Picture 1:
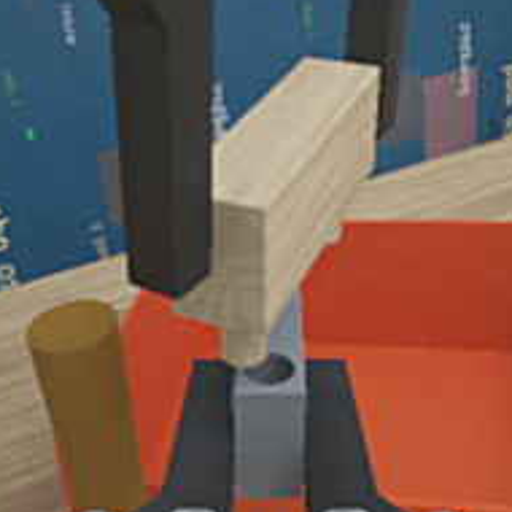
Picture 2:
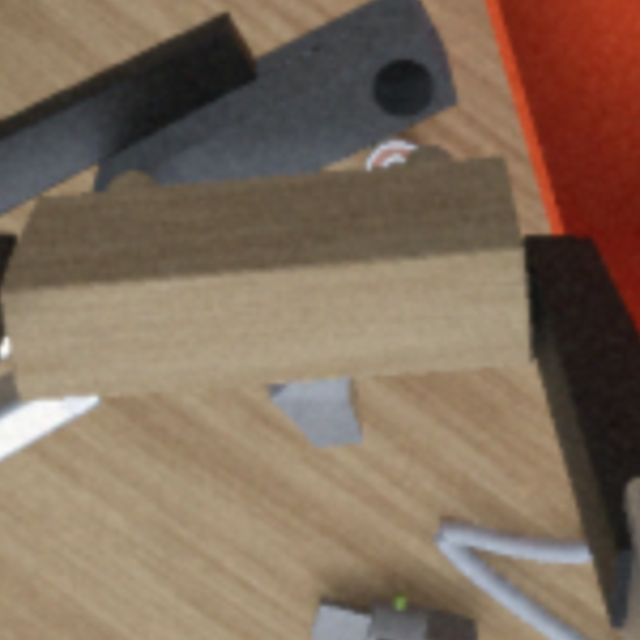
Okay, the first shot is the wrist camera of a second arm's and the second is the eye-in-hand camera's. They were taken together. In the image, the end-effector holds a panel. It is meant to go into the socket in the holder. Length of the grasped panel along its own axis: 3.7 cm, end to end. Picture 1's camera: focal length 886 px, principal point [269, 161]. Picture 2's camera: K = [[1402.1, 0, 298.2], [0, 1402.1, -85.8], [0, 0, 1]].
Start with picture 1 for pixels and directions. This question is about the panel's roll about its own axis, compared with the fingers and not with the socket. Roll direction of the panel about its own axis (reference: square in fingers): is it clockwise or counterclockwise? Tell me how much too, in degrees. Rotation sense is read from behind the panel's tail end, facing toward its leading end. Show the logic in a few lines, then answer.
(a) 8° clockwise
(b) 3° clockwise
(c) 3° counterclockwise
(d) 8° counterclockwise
Across its leading end, its midline runs from [268, 285] to [305, 293]
Square in the fingers, that would run from [269, 284] to [304, 295]
So it's rolled about 8° counterclockwise
So: d
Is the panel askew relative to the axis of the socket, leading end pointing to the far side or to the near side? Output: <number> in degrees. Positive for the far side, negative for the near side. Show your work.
If it were straight, the panel would be seen about 58° from end-on
It's seen about 56° from end-on
Its tail end leans 58 - 56 = 2° to the near side, so its leading end points to the far side
So: 2
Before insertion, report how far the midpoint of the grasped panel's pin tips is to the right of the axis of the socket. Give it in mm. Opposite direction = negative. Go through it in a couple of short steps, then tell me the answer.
Leading end at [286, 289], socket at [269, 301]
Gap along the axis ≈ 2.9 mm
Pushed straight in, it lands at [286, 302]
Its miss has a component of 17.1 px right
Scale that way ≈ 5.04 px/mm
Offset = 17.1 / 5.04 = 3.4 mm
So: 3.4
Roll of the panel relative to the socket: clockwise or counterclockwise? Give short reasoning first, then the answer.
Across its leading end, its midline runs from [268, 285] to [305, 293]
Matched to the socket, that would run from [266, 289] to [306, 289]
So it's rolled about 21° clockwise
So: Clockwise
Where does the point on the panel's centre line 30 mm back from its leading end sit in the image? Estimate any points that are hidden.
[288, 152]
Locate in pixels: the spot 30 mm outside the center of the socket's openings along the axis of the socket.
[269, 163]
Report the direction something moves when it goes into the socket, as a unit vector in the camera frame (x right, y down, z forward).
[0.00, 0.92, 0.40]
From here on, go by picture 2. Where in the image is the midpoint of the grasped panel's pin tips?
[281, 181]
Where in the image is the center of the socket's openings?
[271, 152]
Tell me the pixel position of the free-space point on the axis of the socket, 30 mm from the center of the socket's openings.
[266, 258]
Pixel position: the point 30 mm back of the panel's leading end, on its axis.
[268, 297]
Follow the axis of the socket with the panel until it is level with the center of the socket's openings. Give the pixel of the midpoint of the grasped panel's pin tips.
[281, 171]
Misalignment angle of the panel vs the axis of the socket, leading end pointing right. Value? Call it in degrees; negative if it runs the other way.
2
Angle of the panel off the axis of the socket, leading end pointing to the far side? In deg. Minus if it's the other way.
-1
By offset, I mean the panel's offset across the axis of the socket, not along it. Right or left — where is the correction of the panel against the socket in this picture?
Left
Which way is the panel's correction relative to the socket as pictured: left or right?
Left
